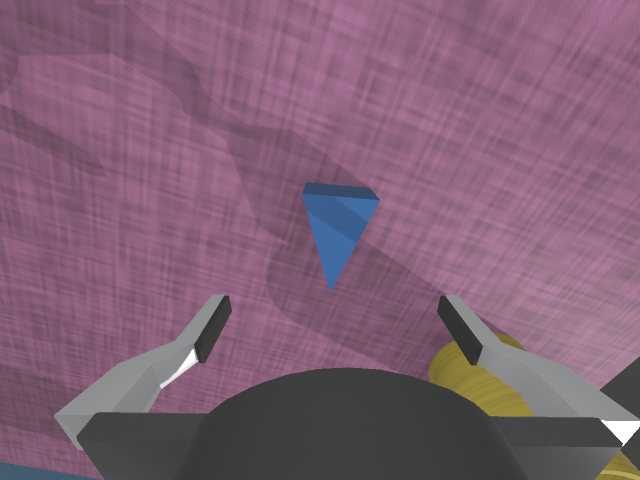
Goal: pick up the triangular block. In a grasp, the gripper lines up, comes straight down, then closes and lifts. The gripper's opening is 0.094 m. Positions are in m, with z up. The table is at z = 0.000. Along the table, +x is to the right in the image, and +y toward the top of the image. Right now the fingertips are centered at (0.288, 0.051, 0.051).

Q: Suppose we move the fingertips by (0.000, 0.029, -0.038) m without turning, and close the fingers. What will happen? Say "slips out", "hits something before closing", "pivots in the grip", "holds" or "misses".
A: holds

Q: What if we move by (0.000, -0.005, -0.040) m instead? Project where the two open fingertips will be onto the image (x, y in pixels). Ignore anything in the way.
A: (254, 268) and (408, 268)

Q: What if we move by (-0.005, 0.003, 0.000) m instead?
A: (219, 297) and (429, 298)
